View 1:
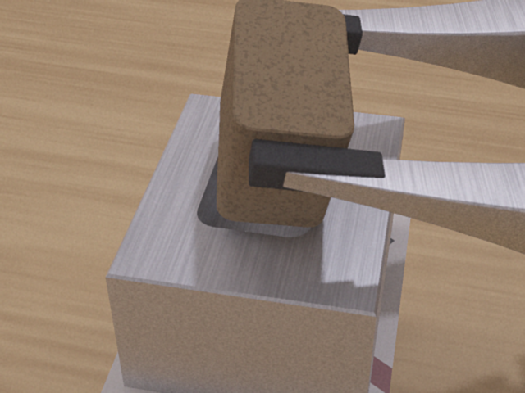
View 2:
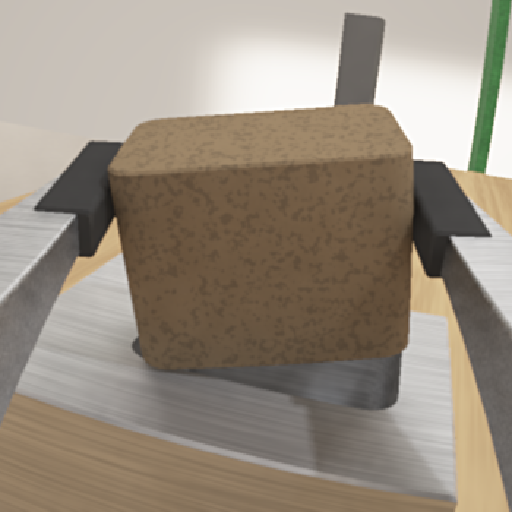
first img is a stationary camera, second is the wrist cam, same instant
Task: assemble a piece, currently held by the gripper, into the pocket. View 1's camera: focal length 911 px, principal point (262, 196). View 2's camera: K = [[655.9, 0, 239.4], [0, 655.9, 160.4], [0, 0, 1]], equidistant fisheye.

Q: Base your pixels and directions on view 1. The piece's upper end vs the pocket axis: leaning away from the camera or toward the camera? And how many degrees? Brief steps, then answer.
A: If it were straight, the piece would be seen about 52° from end-on
It's seen about 41° from end-on
Its upper end leans 52 - 41 = 11° toward the camera, so its lower end points away from the camera
So: Toward, 11°
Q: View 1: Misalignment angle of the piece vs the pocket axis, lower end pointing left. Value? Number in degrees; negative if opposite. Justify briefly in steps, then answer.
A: Lower end at (269, 157)
30 mm back along its center line: (287, 83)
If it were straight, that would be at (269, 68)
The difference has a component of 17.6 px right
At about 3.82 px/mm, that's 17.6 / 3.82 = 4.6 mm
Its upper end leans asin(4.6 / 30) = 9° that way, so its lower end points left
So: +9
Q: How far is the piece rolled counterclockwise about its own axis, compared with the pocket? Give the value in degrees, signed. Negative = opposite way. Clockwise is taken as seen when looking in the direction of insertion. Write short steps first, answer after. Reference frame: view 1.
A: Across its lower end, its midline runs from (219, 152) to (319, 161)
Matched to the pocket, that would run from (221, 144) to (318, 170)
So it's rolled about 13° counterclockwise
So: +13
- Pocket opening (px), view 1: (267, 173)
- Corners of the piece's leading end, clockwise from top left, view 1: (221, 92), (316, 102), (323, 228), (217, 219)
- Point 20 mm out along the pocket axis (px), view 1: (267, 117)
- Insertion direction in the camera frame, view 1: [0.01, 0.76, 0.65]
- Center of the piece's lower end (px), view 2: (275, 319)
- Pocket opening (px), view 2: (273, 347)
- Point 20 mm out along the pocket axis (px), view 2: (287, 253)
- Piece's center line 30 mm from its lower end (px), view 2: (263, 175)
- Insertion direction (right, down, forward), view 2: [-0.11, 0.97, 0.20]
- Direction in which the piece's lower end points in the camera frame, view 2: [0.09, 0.94, 0.34]
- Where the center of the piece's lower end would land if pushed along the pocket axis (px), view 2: (270, 349)
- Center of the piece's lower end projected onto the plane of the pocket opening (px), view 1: (270, 174)
